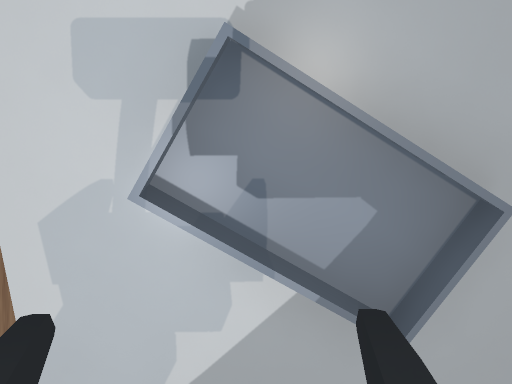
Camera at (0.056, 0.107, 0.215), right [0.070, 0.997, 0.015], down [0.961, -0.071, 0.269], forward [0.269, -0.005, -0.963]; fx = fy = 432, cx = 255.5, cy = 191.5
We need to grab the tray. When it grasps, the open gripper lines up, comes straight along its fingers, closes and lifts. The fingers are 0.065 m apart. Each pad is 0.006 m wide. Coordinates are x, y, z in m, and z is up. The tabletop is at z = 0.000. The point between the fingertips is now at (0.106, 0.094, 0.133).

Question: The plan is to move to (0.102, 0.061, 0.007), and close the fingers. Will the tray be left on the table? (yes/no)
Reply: no

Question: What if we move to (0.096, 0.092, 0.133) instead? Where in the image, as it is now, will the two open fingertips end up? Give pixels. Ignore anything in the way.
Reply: (34, 279) and (347, 275)

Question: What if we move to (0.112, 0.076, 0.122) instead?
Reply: (6, 321) and (275, 317)

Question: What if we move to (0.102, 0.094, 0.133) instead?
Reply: (48, 302) and (357, 297)

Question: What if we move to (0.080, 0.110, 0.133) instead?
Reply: (108, 197) and (437, 193)
